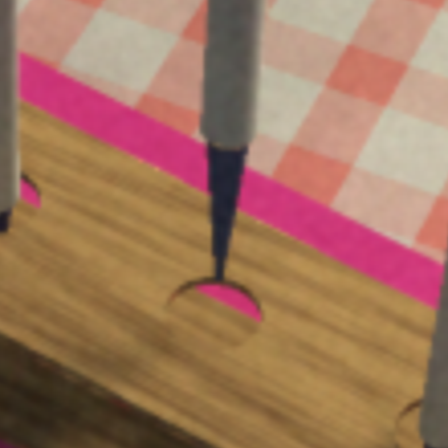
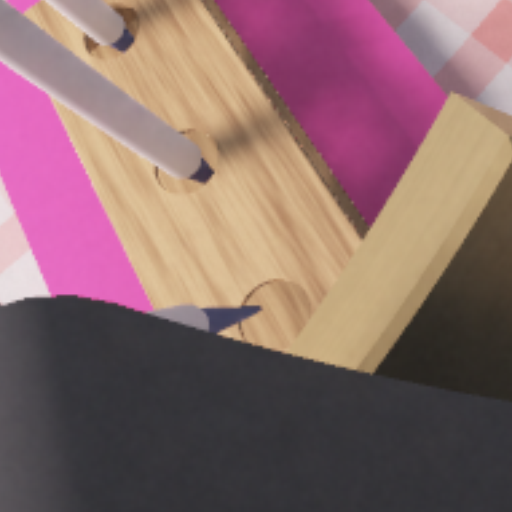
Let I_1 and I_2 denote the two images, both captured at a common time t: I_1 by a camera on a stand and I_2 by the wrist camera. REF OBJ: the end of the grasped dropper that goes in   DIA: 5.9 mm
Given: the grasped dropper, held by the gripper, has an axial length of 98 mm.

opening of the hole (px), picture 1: (213, 313)
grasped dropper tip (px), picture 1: (218, 279)
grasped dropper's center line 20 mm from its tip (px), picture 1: (227, 149)
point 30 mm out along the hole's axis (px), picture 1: (224, 162)
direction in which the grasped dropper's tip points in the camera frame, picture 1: [-0.09, 0.83, 0.55]
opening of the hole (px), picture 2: (274, 315)
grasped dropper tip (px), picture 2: (258, 308)
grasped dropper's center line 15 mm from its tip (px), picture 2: (213, 320)
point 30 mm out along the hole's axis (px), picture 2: (208, 287)
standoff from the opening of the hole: 7 mm
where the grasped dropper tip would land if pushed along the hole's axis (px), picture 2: (272, 314)
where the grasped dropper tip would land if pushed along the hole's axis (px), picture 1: (215, 314)
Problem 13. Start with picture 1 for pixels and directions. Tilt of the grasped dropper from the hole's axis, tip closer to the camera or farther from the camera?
closer
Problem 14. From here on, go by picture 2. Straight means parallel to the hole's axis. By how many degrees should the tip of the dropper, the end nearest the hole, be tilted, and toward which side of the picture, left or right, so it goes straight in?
11° to the left
